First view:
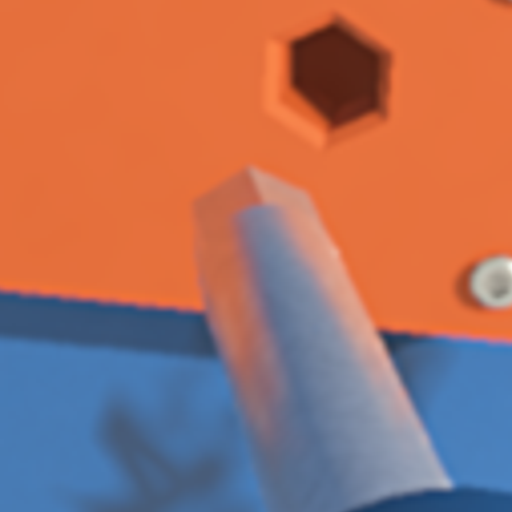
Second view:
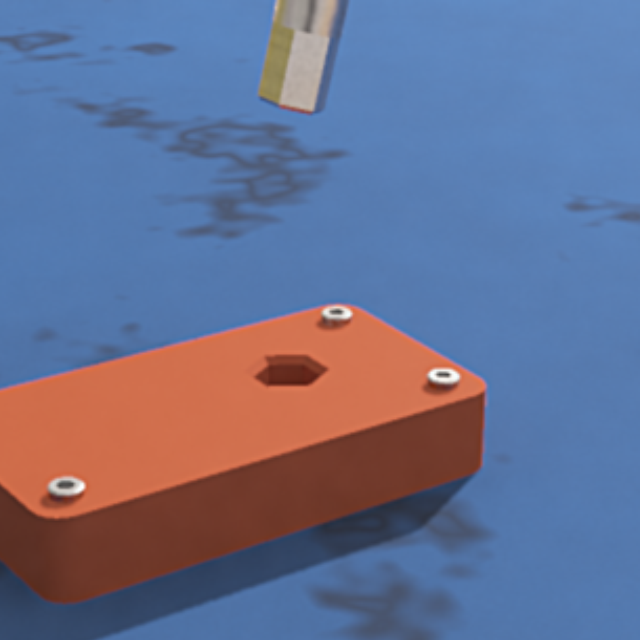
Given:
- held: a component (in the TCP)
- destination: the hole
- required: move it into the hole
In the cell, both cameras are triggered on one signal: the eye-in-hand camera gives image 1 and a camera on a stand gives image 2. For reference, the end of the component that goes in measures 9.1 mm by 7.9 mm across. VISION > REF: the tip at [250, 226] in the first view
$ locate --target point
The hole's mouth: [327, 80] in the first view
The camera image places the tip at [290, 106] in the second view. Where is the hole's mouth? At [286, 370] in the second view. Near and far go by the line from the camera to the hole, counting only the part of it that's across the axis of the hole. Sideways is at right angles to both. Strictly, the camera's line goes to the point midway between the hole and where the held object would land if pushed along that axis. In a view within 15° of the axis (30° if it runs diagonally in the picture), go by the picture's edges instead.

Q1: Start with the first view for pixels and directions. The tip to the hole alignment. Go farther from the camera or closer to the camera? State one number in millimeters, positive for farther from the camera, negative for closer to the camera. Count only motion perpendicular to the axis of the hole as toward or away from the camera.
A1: -1.6
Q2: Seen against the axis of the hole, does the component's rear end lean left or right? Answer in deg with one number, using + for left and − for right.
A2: -14.2
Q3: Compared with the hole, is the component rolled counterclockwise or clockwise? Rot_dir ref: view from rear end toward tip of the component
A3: Counterclockwise
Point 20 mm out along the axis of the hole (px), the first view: [291, 138]
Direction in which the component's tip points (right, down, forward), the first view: [-0.27, -0.28, 0.92]
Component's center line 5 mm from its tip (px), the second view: [298, 68]
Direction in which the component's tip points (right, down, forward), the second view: [-0.24, 0.90, 0.37]
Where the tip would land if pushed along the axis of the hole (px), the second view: [293, 374]
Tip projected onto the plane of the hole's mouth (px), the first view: [326, 100]
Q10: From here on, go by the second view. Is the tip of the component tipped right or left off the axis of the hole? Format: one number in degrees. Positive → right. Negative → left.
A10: -13.3
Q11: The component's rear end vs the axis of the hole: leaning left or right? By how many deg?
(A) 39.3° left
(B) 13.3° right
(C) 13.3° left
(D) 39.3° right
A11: B
